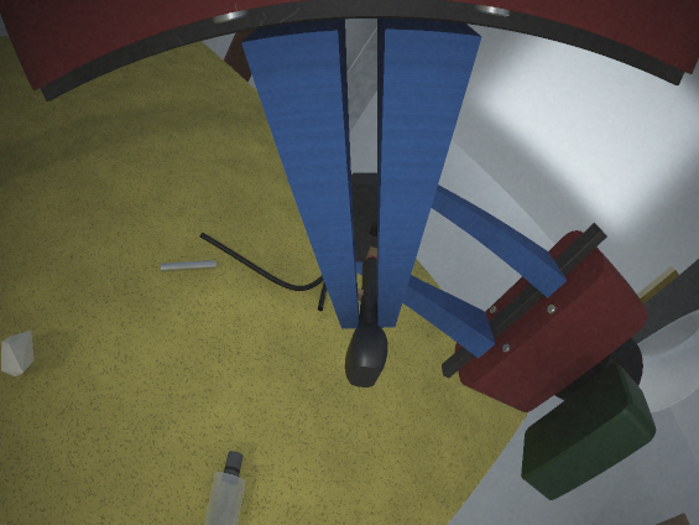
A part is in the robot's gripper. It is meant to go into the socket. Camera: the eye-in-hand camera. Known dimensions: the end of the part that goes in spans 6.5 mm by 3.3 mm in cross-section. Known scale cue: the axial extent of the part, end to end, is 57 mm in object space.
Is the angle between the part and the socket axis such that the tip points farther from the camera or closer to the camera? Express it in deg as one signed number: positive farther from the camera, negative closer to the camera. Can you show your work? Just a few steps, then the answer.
If it were straight, the part would be seen about 32° from end-on
It's seen about 41° from end-on
Its tail end leans 41 - 32 = 9° farther from the camera, so its tip points closer to the camera
Final answer: -9

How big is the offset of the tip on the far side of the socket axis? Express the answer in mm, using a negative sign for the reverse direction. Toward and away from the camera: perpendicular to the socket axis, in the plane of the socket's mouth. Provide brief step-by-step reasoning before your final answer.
Tip at (371, 252), socket at (375, 229)
Gap along the axis ≈ 11.8 mm
Pushed straight in, it lands at (371, 238)
Its miss has a component of 8.7 px farther from the camera
Scale that way ≈ 2.02 px/mm
Offset = 8.7 / 2.02 = 4.3 mm
Final answer: 4.3

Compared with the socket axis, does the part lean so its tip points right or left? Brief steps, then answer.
Tip at (371, 252)
50 mm back along its center line: (365, 357)
If it were straight, that would be at (376, 341)
The difference has a component of 12.2 px left
At about 3.23 px/mm, that's 12.2 / 3.23 = 3.8 mm
Its tail end leans asin(3.8 / 50) = 4° that way, so its tip points right
Final answer: Right

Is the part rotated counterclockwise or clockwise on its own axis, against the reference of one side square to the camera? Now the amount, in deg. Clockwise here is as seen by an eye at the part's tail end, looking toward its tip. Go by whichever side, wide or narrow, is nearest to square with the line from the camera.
Clockwise, 12 deg

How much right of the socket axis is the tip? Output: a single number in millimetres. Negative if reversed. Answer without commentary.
-2.0

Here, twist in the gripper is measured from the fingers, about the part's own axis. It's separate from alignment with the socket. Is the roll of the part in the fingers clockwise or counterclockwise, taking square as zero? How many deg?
Clockwise, 15 deg
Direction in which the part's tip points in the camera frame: [0.03, -0.83, 0.55]
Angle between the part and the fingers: 84 deg
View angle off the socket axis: 28 deg
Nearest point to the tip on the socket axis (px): (376, 243)
